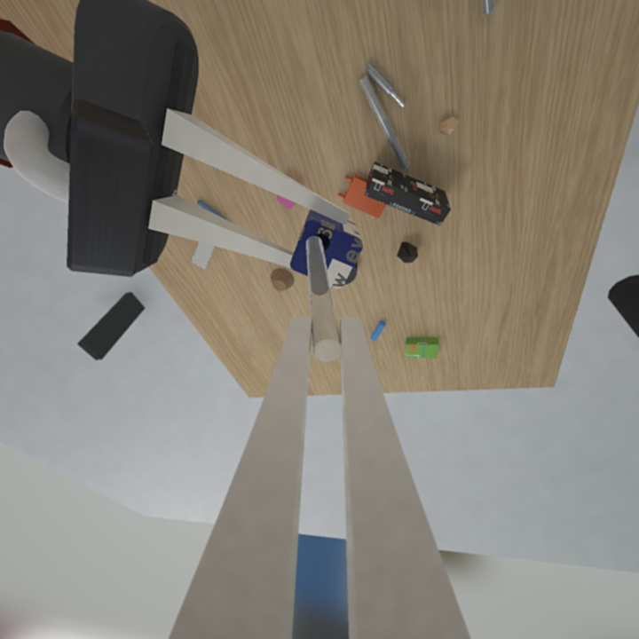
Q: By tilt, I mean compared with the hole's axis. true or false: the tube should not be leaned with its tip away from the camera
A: false

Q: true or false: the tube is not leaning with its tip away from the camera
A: true

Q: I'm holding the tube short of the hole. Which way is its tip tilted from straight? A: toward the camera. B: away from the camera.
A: A

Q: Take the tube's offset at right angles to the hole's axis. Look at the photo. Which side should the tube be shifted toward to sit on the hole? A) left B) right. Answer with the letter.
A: B

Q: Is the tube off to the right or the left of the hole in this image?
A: The left

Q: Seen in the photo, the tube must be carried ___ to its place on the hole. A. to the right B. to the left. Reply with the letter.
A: A

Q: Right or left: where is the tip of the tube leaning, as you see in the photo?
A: left

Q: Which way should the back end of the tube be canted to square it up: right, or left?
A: It should be canted left.
